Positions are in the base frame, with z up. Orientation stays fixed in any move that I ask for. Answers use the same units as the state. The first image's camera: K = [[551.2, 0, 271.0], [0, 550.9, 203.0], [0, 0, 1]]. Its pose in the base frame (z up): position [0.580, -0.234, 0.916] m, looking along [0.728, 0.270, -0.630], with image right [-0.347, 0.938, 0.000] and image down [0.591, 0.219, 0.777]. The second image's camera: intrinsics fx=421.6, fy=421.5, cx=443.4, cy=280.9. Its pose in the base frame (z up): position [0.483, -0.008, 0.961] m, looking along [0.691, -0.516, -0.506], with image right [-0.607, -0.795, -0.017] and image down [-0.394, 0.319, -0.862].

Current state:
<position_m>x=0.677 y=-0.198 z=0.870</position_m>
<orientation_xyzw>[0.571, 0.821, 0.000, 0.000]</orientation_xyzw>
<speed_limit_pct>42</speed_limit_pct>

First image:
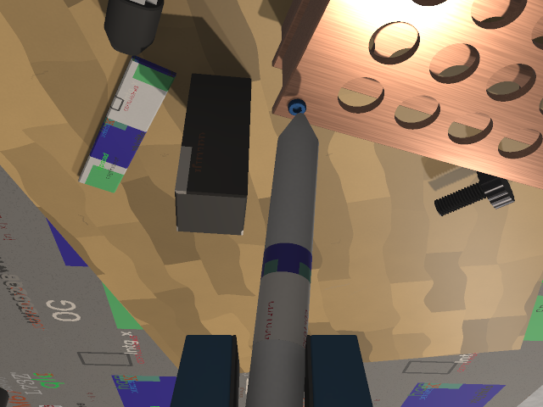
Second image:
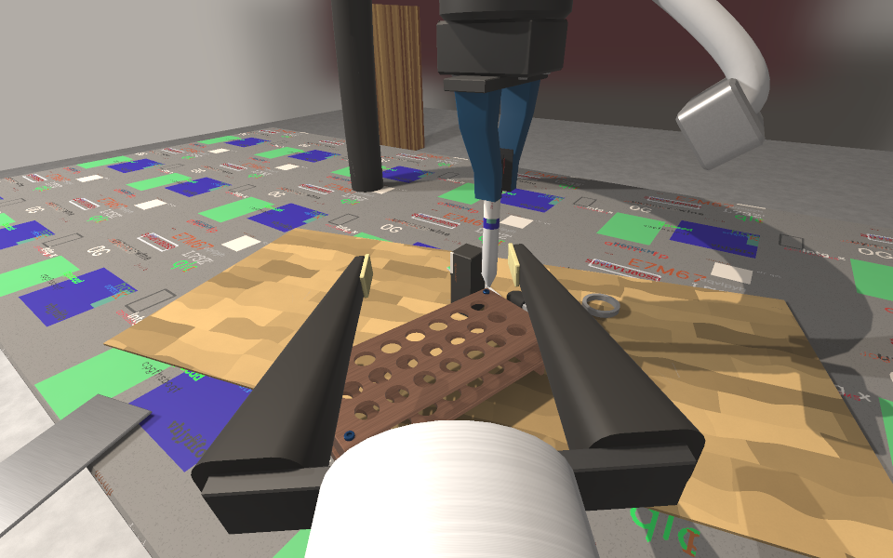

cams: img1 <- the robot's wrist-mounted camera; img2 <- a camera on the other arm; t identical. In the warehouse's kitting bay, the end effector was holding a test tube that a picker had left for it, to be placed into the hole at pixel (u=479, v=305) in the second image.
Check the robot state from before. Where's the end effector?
x=0.677 y=-0.198 z=0.870
